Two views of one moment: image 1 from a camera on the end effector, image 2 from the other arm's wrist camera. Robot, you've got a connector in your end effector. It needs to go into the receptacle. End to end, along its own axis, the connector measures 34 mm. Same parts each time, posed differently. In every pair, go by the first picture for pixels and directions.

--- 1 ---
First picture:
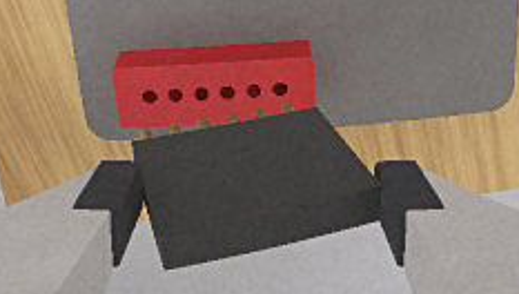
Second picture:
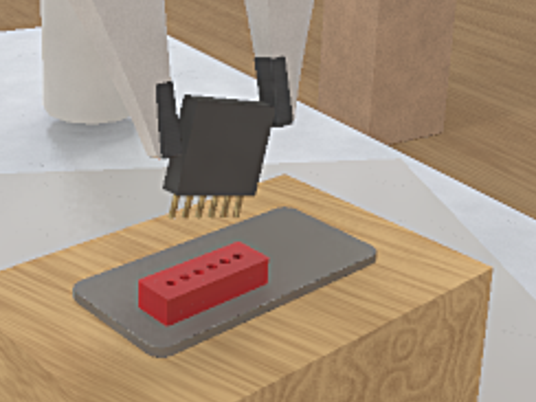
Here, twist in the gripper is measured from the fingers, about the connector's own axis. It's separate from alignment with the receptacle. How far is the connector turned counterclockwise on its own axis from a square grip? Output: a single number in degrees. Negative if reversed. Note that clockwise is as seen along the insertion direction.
4
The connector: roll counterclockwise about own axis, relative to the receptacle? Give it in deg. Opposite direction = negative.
0
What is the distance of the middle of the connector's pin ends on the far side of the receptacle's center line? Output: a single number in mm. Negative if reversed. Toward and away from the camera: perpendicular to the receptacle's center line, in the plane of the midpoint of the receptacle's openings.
-2.6
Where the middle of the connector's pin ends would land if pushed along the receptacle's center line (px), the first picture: (219, 82)

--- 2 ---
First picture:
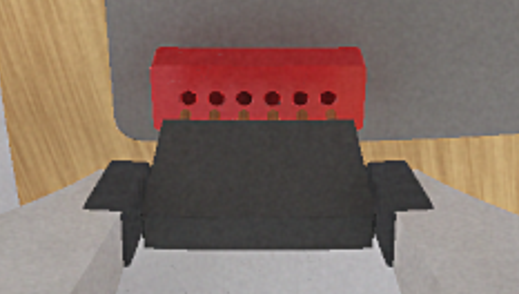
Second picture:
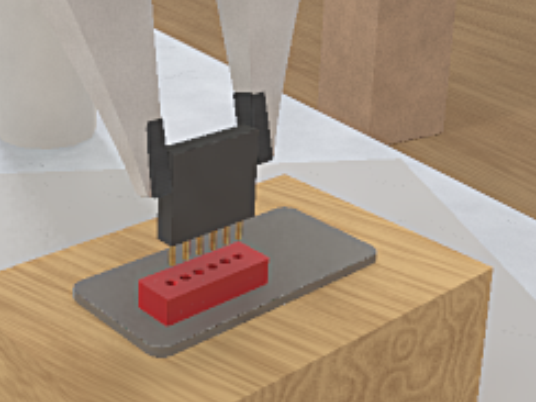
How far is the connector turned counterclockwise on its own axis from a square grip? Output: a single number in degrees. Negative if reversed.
0
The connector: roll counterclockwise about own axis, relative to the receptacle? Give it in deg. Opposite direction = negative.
0
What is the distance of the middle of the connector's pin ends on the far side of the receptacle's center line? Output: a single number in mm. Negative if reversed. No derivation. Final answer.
0.0
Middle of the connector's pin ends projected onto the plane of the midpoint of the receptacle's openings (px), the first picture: (258, 99)

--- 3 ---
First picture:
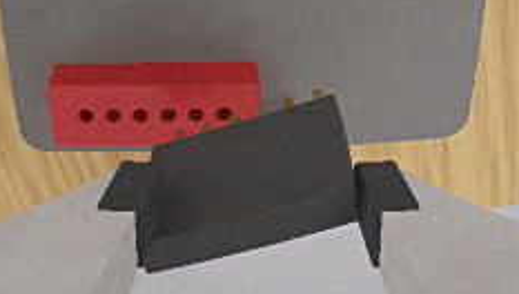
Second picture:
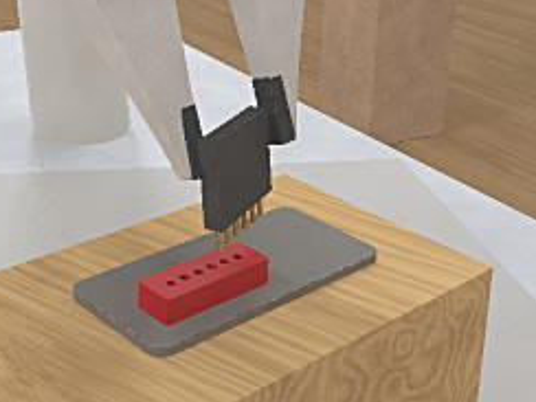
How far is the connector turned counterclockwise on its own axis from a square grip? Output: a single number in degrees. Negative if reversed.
19
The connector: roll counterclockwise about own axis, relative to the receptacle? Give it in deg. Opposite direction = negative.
19
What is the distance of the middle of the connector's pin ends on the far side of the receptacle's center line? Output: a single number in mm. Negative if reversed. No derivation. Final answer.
-4.0
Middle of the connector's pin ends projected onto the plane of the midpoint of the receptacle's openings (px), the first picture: (246, 98)

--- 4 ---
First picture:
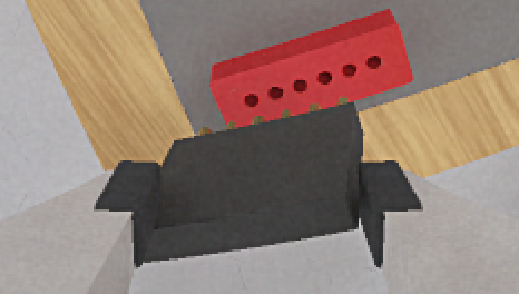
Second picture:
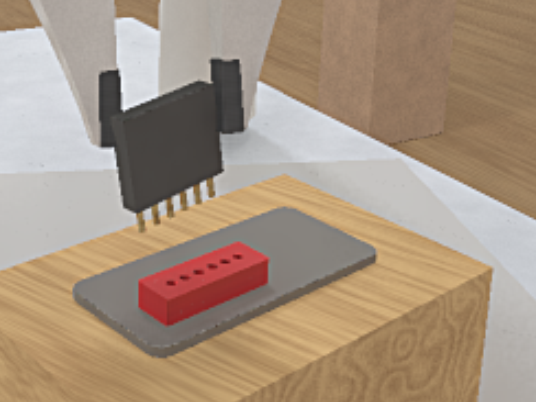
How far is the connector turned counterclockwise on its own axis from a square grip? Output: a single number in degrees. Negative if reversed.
18
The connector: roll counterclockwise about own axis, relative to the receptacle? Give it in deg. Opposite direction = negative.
-1
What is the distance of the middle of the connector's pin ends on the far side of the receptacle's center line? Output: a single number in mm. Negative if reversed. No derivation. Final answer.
-2.9
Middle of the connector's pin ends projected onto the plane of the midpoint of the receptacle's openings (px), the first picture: (271, 73)

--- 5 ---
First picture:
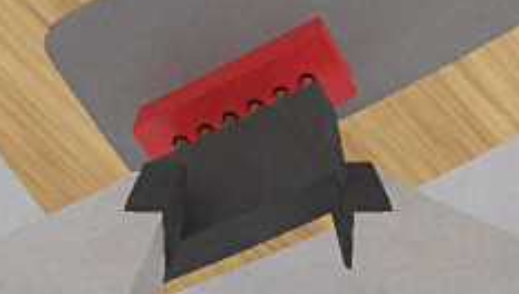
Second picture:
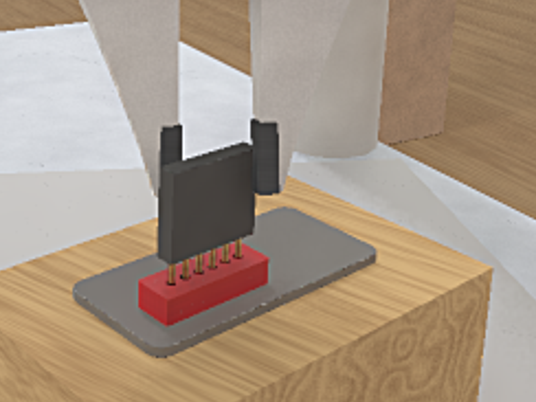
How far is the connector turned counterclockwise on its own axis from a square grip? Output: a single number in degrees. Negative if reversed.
30
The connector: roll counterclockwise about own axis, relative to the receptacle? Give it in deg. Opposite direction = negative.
0
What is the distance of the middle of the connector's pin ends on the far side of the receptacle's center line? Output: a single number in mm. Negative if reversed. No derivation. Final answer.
0.0
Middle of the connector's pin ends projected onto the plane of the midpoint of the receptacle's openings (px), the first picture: (242, 114)

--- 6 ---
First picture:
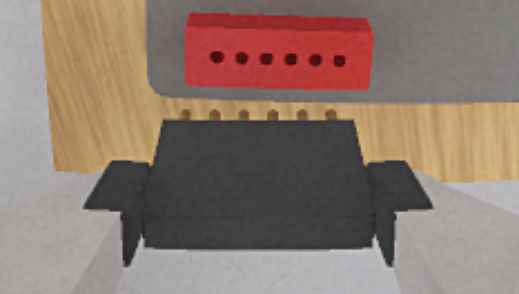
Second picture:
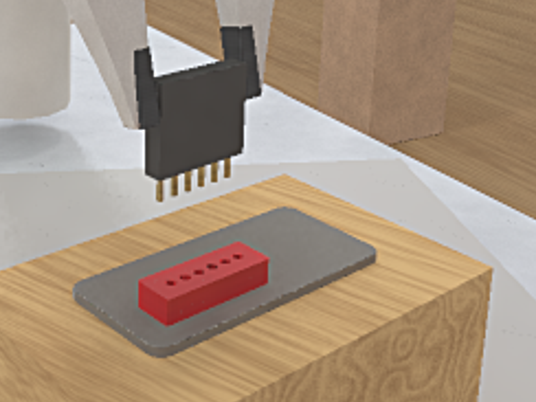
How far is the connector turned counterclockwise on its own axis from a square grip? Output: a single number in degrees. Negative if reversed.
0
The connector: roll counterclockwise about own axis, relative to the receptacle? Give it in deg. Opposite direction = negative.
2
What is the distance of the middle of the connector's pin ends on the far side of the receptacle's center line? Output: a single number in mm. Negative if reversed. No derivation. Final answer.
-1.5
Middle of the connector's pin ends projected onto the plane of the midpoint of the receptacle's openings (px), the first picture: (258, 54)
